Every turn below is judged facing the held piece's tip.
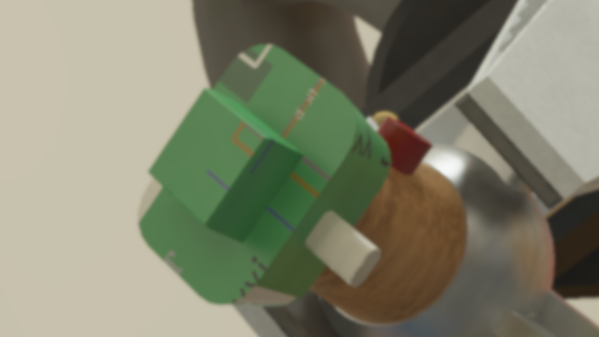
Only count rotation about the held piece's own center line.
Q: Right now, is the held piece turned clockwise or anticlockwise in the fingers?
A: anticlockwise
